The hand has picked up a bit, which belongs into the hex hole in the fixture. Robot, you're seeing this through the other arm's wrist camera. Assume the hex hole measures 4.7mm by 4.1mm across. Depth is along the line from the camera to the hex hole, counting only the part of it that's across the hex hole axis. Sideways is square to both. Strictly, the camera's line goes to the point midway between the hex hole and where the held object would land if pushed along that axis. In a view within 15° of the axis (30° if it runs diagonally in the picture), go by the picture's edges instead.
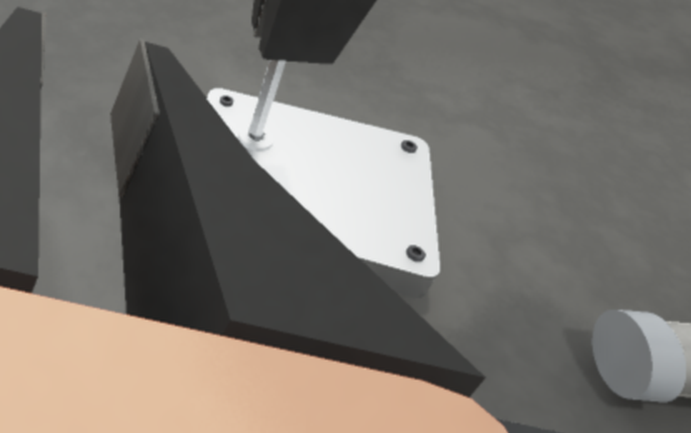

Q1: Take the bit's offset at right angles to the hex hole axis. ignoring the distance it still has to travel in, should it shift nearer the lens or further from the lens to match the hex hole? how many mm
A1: further from the lens, 1.7 mm

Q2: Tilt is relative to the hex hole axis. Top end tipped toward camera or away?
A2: away

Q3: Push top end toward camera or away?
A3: toward
